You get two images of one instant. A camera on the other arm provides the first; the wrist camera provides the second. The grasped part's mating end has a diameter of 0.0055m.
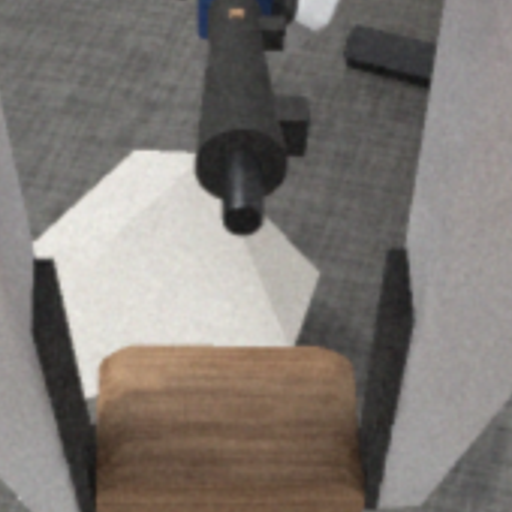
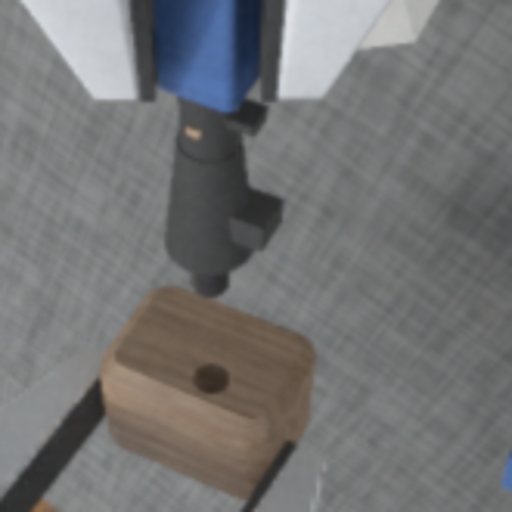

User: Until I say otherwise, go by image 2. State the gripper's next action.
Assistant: It's lined up and straight, so slide it straight in.
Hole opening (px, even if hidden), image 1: [249, 367]
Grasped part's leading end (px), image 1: [243, 221]
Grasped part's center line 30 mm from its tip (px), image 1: [236, 52]
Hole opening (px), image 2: [211, 378]
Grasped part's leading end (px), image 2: [210, 284]
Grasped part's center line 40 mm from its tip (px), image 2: [208, 61]
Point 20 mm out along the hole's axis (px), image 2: [210, 297]
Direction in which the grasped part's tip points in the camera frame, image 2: [-0.03, 0.65, 0.76]
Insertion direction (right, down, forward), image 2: [-0.03, 0.65, 0.76]
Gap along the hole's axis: 22.9 mm
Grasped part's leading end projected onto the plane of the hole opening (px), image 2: [211, 378]
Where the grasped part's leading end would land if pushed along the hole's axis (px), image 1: [249, 367]
